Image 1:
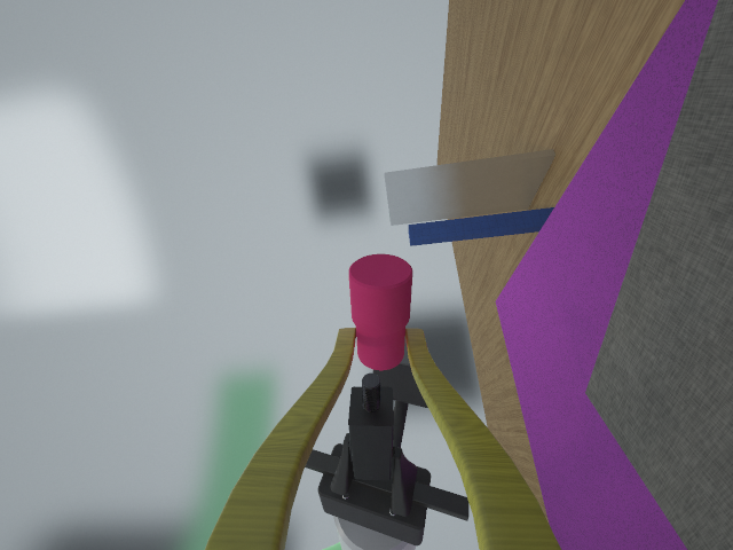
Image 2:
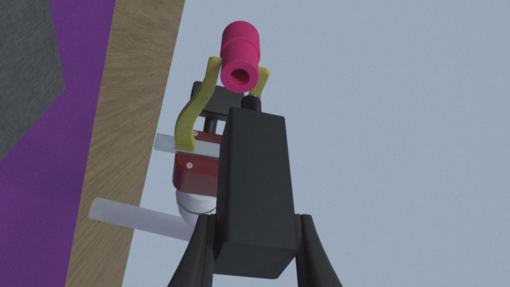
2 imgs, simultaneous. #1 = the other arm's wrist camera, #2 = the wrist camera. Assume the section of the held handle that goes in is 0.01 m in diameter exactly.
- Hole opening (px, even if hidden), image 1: x=380, y=352
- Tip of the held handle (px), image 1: x=371, y=380
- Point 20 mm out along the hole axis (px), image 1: x=380, y=380
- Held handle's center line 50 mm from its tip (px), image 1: x=372, y=434
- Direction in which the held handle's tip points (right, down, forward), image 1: [-0.02, -0.84, -0.54]
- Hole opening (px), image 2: x=239, y=77
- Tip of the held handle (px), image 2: x=250, y=101
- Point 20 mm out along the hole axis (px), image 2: x=238, y=100
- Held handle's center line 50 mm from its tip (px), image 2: x=252, y=184
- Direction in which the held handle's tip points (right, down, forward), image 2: [-0.02, -0.72, 0.70]
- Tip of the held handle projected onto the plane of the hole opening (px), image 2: x=250, y=72
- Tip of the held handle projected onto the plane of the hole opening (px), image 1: x=369, y=344
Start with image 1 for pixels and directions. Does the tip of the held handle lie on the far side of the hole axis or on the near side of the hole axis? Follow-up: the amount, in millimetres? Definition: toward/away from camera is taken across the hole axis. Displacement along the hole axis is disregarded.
Far side, 5 mm
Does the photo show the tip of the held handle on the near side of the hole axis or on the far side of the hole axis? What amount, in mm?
Far side, 5 mm
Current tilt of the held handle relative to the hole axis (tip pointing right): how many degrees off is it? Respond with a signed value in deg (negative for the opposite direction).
+0.3
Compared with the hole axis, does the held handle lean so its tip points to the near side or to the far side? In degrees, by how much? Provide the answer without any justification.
Far side, 0.8°
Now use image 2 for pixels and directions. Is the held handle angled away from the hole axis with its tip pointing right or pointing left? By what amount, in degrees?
Left, 0.1°
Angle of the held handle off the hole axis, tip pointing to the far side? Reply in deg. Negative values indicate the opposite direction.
-0.8
